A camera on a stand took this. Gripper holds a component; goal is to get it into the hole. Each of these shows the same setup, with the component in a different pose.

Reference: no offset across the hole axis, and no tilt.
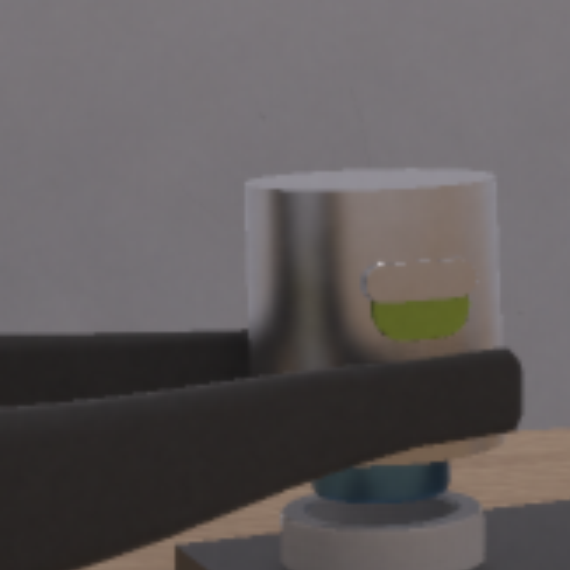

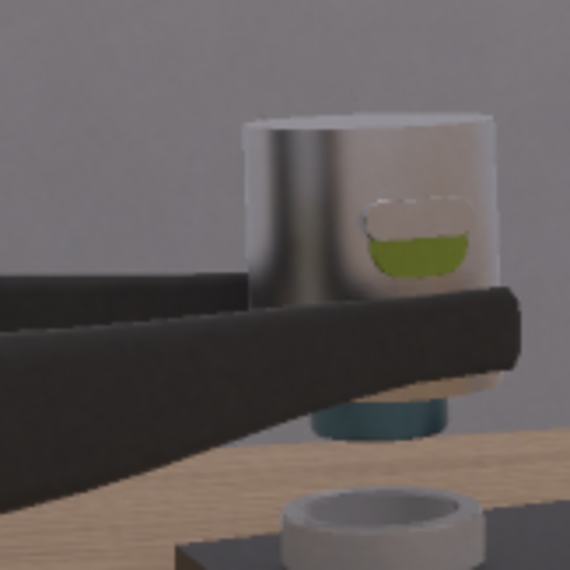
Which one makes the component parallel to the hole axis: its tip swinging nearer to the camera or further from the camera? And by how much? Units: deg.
0.0 degrees
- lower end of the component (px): (379, 429)
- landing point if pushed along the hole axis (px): (382, 506)

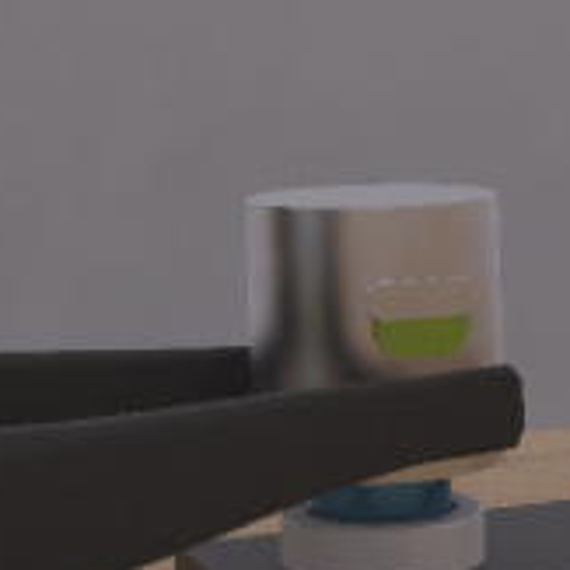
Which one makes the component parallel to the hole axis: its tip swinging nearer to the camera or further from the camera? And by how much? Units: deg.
nearer, 0.2 degrees
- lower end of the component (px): (381, 505)
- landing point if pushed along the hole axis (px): (381, 506)

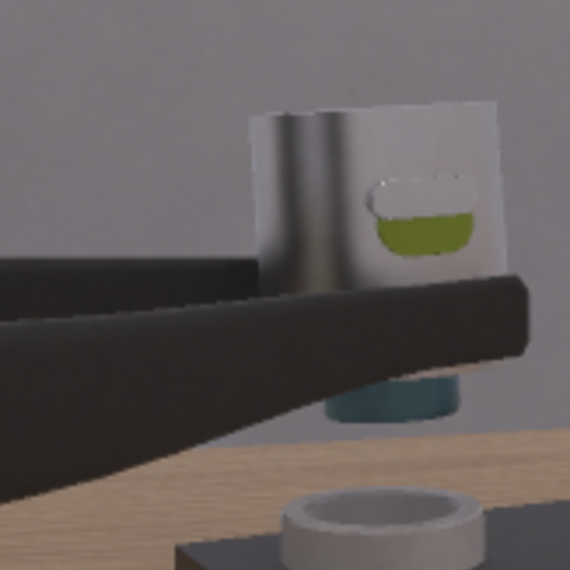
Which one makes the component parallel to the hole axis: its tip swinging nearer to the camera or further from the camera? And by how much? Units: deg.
further, 2.5 degrees
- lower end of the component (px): (392, 413)
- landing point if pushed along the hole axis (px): (395, 501)

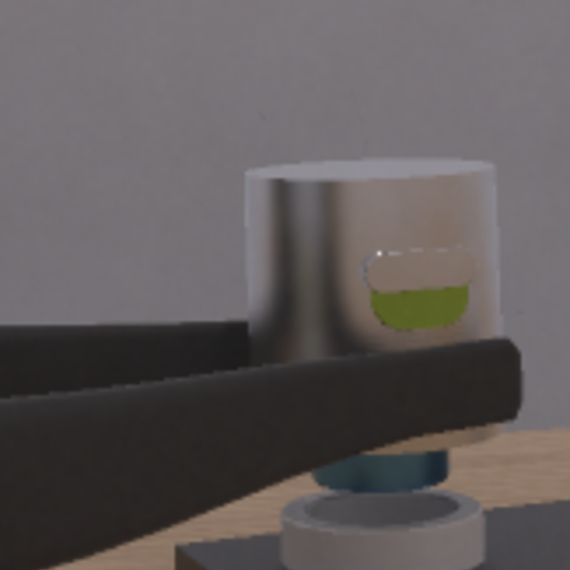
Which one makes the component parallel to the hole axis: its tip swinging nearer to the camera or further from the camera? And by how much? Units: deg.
0.0 degrees
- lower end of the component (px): (380, 478)
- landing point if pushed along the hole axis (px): (381, 506)

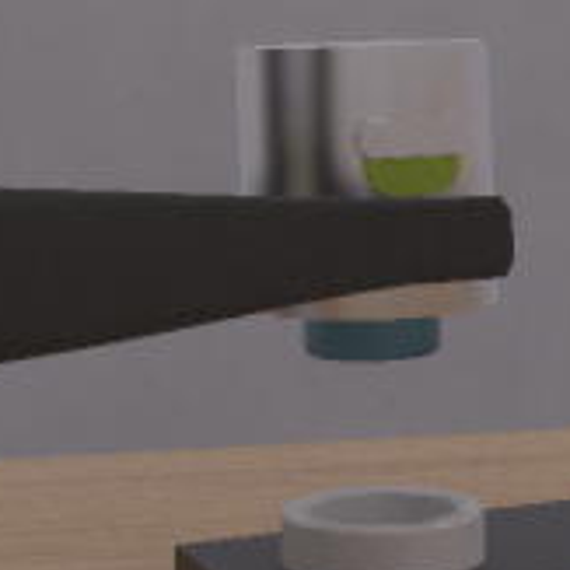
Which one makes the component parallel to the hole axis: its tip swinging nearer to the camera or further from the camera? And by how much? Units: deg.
further, 0.1 degrees
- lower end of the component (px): (372, 351)
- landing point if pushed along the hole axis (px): (378, 506)

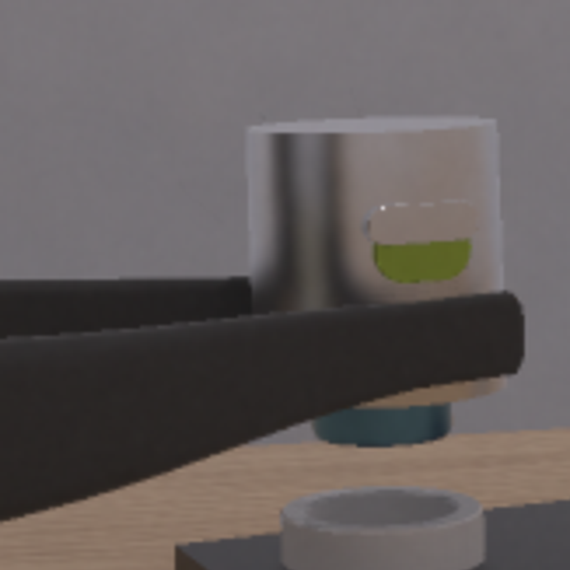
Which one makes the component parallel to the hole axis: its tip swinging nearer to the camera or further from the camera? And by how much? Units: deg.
0.0 degrees
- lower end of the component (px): (382, 433)
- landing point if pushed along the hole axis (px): (385, 507)

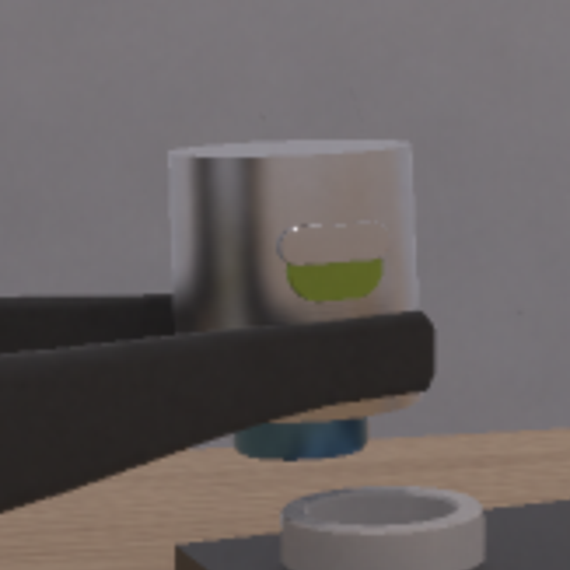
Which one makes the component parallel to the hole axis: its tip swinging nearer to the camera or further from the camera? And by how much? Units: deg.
further, 0.3 degrees
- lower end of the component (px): (301, 447)
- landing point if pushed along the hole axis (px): (302, 494)
